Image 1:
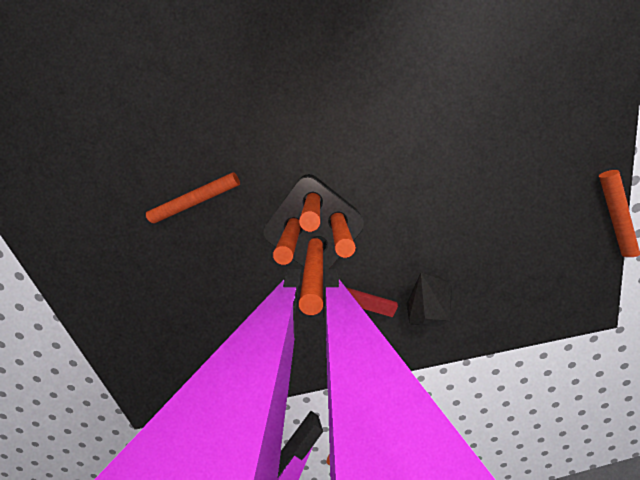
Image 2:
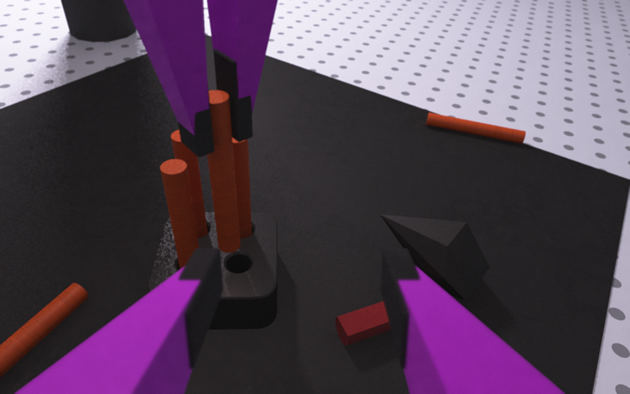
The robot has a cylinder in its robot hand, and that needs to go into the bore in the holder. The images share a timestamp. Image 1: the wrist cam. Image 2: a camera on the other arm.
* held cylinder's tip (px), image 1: (315, 245)
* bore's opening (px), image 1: (318, 245)
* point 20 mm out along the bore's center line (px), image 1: (318, 255)
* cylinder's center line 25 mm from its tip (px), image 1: (314, 258)
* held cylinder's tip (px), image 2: (229, 244)
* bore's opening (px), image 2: (238, 262)
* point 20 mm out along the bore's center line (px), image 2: (236, 231)
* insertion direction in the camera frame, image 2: [-0.06, 0.76, 0.64]
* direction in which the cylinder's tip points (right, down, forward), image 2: [-0.05, 0.76, 0.64]
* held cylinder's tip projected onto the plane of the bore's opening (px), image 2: (230, 259)
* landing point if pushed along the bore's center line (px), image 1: (315, 240)
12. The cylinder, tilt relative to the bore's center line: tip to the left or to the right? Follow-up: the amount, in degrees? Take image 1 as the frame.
0°
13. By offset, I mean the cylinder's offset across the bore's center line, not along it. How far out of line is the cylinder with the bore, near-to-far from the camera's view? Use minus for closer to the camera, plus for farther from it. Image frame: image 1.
-3.4 mm
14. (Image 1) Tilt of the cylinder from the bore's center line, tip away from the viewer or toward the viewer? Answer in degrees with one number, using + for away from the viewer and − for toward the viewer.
0
